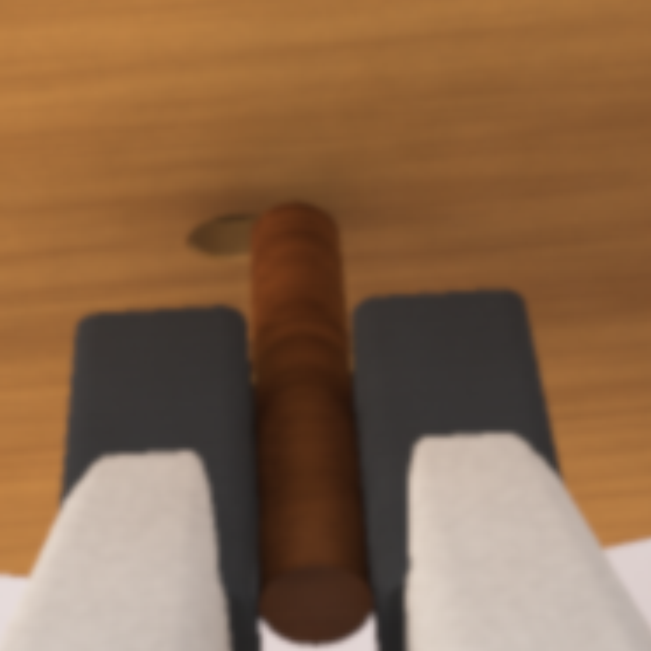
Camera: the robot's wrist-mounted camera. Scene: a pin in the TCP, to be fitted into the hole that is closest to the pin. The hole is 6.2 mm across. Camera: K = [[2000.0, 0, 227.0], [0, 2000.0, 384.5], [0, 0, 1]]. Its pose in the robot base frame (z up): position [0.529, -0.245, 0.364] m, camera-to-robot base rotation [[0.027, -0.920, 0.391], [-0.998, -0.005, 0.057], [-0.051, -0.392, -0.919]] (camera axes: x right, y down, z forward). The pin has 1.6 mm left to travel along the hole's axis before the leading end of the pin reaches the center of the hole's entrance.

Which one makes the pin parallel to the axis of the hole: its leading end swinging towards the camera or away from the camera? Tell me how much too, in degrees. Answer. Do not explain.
28 degrees towards

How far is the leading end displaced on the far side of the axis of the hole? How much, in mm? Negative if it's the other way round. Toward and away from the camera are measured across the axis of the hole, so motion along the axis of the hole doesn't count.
-2

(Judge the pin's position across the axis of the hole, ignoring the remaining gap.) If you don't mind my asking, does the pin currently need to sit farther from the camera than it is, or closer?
farther
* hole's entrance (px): x=236, y=238
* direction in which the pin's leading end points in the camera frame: [-0.01, -0.62, 0.78]
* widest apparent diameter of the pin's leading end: 91 px
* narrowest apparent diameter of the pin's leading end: 75 px

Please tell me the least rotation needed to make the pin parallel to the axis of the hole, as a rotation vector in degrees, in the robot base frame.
[3, -28, 2]
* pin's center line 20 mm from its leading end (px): x=306, y=437
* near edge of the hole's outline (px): x=233, y=217
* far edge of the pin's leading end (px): x=297, y=277

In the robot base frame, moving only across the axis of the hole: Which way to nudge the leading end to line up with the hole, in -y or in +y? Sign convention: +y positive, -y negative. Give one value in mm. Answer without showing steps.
4

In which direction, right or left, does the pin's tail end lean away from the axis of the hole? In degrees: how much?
1 degree left
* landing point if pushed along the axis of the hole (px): x=293, y=219

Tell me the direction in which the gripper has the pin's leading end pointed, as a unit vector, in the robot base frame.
[0.88, 0.05, -0.47]
